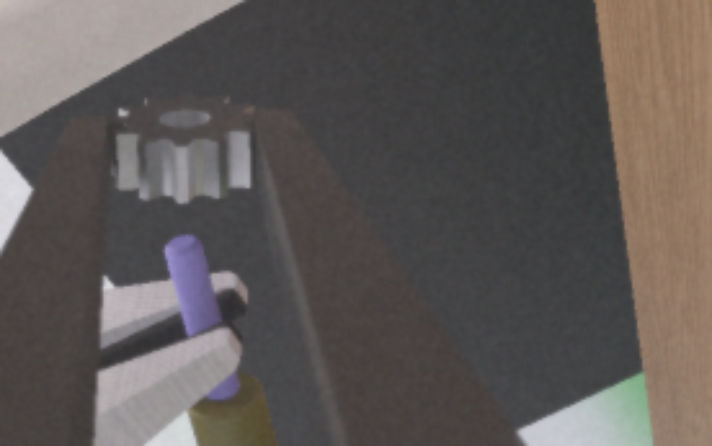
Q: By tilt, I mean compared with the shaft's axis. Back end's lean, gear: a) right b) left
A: a

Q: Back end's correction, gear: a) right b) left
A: b

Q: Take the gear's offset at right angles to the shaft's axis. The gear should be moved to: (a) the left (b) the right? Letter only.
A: a

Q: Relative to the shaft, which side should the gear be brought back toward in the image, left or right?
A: Left

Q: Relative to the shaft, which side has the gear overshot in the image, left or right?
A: Right

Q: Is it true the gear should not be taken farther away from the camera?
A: Yes
